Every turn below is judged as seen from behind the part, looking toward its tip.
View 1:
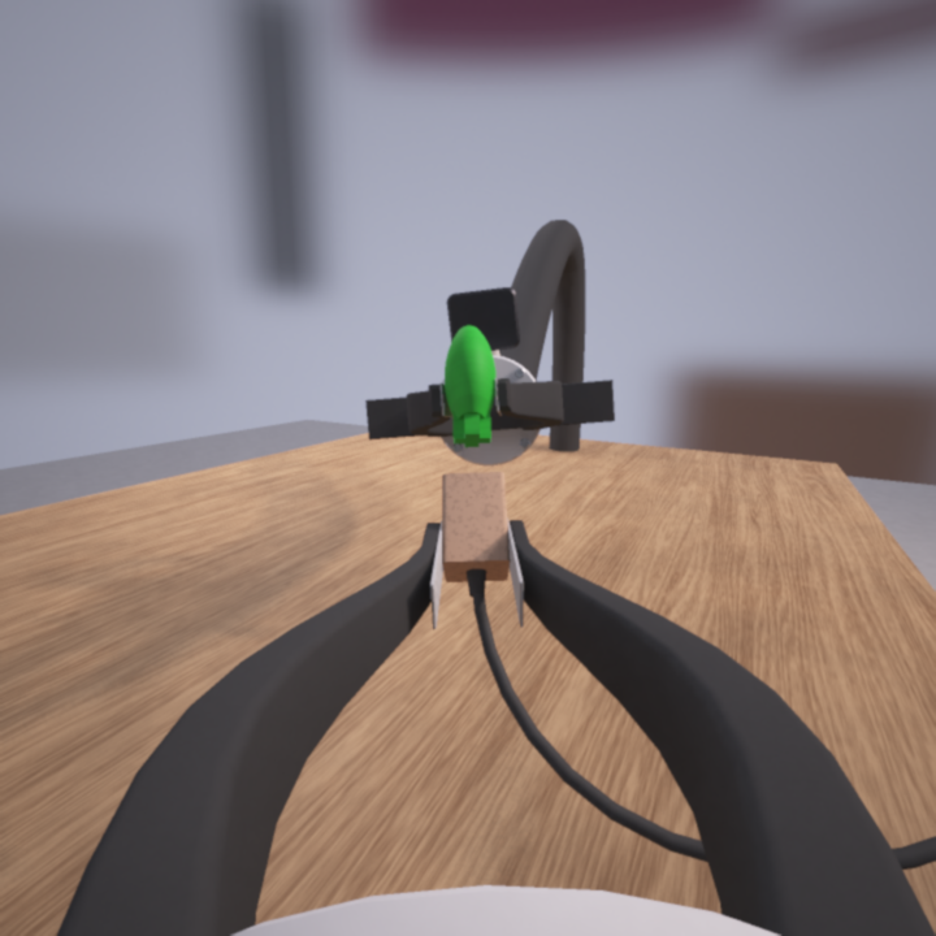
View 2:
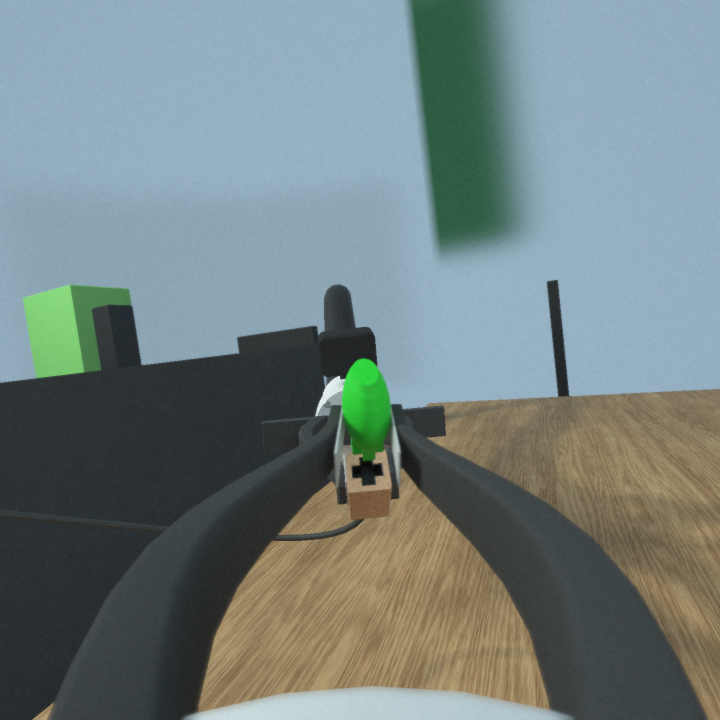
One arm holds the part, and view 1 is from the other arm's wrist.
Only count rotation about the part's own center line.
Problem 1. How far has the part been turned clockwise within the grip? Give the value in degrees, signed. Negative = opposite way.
-6.6
